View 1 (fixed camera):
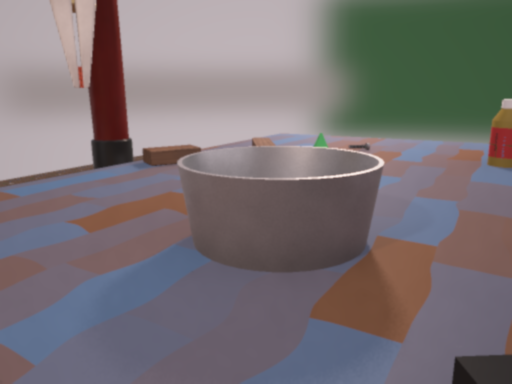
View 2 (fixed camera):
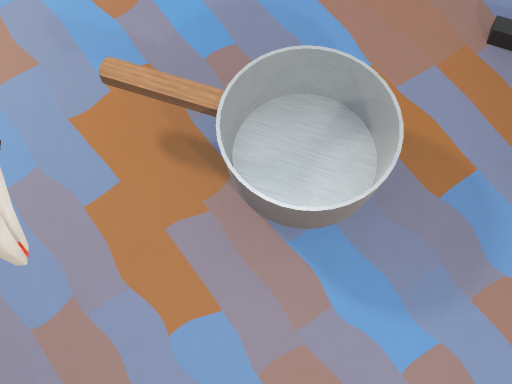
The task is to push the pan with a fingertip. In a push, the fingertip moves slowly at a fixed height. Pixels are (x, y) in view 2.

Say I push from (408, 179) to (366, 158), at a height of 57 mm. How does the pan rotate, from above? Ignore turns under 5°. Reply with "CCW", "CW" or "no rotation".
no rotation
